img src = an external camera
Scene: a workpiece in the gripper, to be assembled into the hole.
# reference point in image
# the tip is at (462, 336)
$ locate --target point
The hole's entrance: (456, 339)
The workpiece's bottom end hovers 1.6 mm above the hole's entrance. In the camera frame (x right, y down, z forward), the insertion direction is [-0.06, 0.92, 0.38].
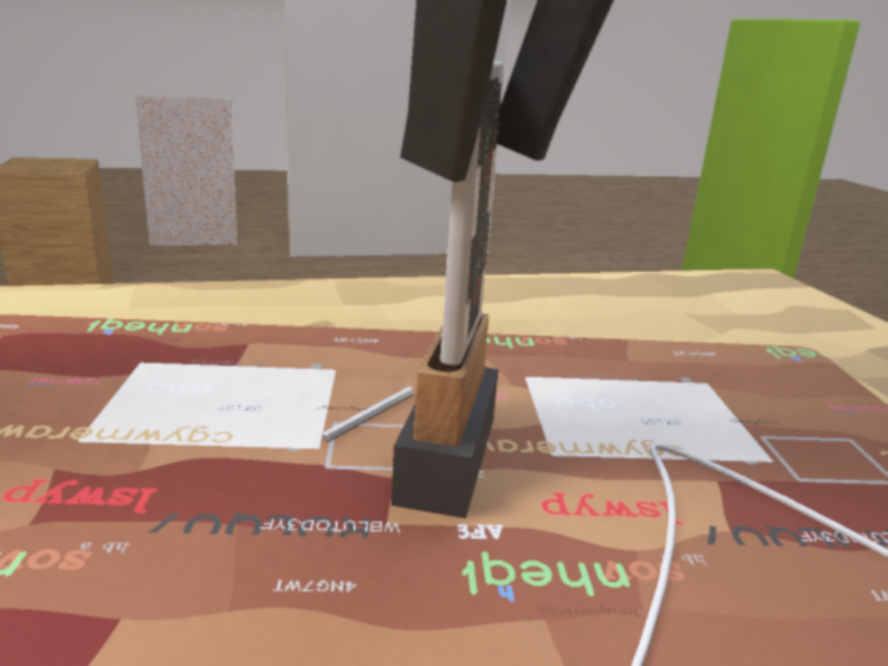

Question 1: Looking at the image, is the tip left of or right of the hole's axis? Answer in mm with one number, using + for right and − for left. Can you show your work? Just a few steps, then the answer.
Tip at (462, 336), hole at (456, 339)
Gap along the axis ≈ 1.6 mm
Pushed straight in, it lands at (462, 339)
Its miss has a component of 5.6 px right
Scale that way ≈ 2.42 px/mm
Offset = 5.6 / 2.42 = 2.3 mm
=> 2.3
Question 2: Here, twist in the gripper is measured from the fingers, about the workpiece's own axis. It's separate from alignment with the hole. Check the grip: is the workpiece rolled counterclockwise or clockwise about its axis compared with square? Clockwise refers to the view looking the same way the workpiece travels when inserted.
counterclockwise
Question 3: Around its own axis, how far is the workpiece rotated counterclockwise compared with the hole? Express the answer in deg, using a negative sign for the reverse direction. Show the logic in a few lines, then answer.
Across its tip, its midline runs from (455, 335) to (470, 337)
Matched to the hole, that would run from (455, 335) to (470, 337)
So it's rolled about 0°
=> 0
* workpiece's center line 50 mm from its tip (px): (471, 217)
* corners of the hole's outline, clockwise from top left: (454, 311), (484, 314), (459, 374), (423, 368)
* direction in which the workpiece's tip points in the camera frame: [-0.06, 0.92, 0.39]
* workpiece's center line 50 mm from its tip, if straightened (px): (472, 217)
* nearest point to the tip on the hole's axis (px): (457, 335)
